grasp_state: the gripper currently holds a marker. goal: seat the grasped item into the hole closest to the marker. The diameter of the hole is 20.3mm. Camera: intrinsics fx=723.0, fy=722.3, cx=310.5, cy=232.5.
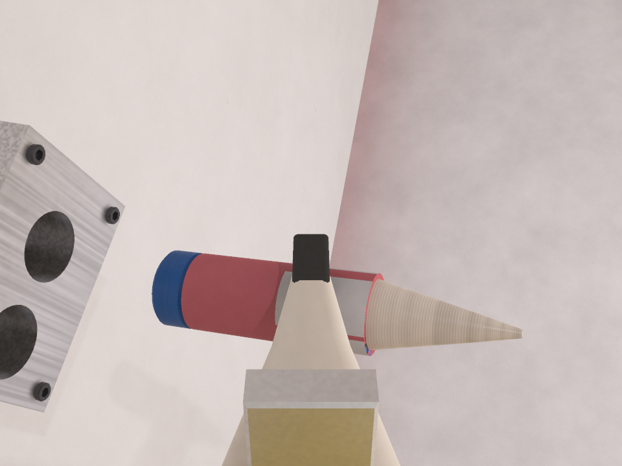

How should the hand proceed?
Swing the marker's back end 4.8° toward the bottom of the picture, pivoting on its leading end. Shift the marker 3.4 mm toward the top of the picture and 5.4 mm away from the viewer. Then slide it straight in.
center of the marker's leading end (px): x=169, y=287
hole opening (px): x=50, y=246
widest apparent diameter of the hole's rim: 73 px
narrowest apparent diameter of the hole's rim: 48 px
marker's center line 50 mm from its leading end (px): x=361, y=312
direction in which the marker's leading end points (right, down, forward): [-0.94, -0.09, 0.32]
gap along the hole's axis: 42.3 mm
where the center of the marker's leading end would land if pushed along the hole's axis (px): x=34, y=256
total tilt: 4.8°
